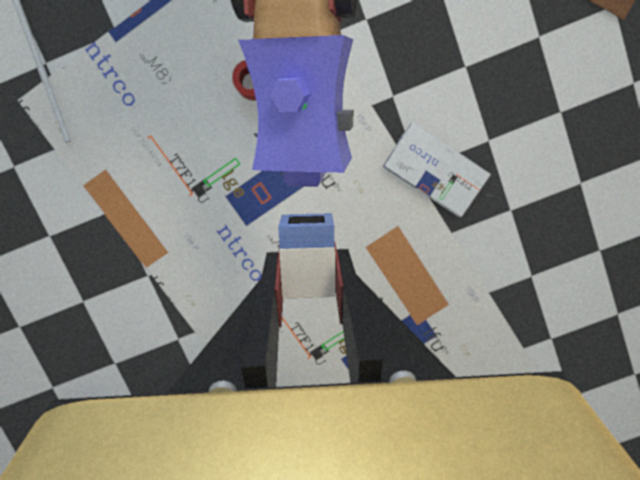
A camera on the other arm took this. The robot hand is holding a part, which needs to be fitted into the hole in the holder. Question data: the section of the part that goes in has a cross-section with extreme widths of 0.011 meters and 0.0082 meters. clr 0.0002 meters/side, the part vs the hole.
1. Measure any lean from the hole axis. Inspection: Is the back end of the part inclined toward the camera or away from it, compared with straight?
The back end is inclined 6° toward the camera.
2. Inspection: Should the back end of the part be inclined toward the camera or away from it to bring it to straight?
The back end should be inclined 6° away from the camera.
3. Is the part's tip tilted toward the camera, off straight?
No.
